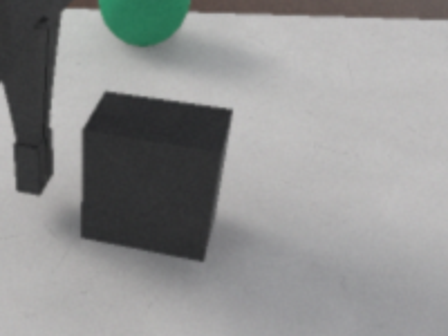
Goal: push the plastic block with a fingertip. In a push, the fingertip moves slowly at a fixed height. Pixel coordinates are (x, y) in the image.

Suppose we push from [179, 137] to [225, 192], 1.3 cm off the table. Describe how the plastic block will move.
It slides, and turns clockwise by about 25° (seen from above).
